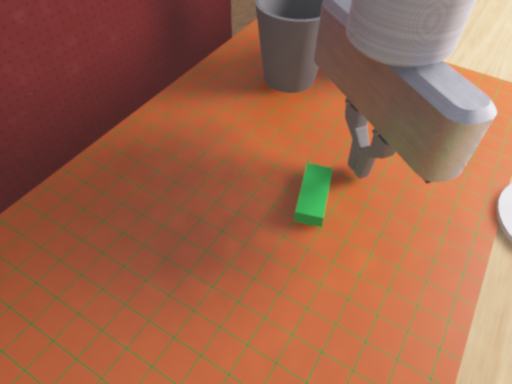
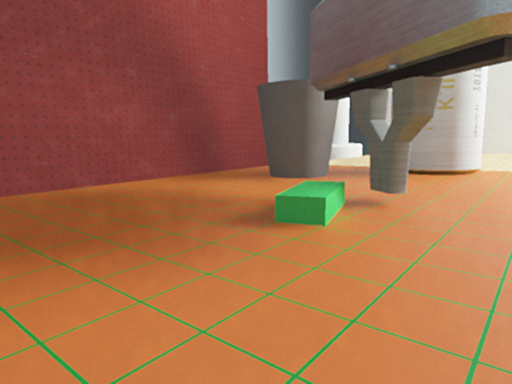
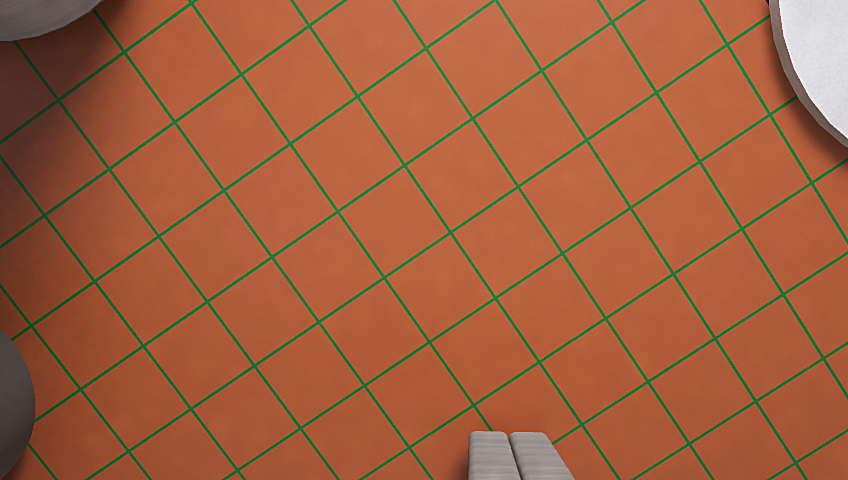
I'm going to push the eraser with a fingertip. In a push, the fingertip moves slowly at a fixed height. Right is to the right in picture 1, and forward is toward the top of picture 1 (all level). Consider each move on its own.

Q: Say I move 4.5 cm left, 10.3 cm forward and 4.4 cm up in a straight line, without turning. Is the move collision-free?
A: No.

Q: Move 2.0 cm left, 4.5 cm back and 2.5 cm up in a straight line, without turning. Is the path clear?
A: Yes

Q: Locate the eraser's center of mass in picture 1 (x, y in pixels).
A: [313, 193]

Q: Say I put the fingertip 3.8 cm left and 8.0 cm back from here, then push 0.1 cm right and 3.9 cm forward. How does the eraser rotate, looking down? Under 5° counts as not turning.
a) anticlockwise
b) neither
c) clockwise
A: b

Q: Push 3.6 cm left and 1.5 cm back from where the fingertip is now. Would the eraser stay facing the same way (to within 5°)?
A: No.

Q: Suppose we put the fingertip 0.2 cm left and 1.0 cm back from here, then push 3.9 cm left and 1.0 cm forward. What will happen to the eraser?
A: It slides, and turns counterclockwise by about 35° (seen from above).

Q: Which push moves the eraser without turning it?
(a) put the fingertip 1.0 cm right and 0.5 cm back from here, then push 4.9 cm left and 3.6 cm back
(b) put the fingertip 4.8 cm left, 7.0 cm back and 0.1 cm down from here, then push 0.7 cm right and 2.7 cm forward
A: (b)

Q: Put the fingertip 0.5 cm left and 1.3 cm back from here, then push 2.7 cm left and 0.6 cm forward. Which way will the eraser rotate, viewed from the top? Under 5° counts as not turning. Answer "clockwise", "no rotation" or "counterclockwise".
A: counterclockwise

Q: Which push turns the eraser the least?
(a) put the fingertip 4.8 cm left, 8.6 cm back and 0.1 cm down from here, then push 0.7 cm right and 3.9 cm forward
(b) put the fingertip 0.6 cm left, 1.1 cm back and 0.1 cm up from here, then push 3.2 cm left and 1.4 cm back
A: (a)

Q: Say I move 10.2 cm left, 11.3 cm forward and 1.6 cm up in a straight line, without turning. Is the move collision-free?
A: No

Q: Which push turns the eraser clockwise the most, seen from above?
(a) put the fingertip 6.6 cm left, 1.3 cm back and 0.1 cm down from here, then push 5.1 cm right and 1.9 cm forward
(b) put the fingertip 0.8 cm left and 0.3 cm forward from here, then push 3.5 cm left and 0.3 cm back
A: (a)
